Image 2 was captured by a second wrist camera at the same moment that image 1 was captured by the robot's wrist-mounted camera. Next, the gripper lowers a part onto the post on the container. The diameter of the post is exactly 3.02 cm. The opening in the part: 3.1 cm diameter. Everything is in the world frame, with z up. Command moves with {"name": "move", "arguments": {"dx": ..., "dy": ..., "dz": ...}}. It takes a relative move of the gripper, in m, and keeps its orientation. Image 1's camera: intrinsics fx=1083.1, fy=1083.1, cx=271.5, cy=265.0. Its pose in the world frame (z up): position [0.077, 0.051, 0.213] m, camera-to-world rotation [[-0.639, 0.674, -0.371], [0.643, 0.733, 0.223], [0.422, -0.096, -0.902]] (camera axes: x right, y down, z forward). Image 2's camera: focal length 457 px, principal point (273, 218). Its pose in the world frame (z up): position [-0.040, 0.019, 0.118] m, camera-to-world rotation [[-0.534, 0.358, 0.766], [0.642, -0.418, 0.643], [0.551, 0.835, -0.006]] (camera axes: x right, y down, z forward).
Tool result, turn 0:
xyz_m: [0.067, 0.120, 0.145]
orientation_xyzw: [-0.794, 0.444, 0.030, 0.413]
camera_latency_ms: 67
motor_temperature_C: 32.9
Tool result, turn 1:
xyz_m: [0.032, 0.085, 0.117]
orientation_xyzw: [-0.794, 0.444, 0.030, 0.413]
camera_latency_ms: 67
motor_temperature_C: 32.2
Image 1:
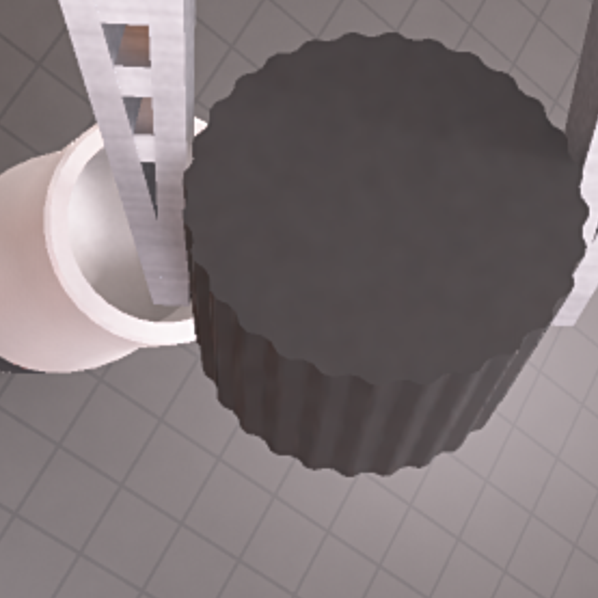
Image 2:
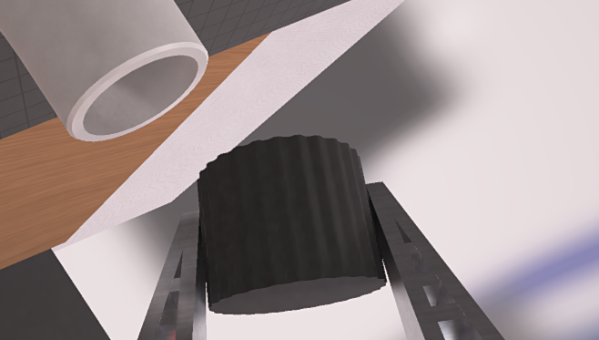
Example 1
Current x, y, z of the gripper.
[0.032, 0.085, 0.117]
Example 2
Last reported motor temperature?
32.2 C
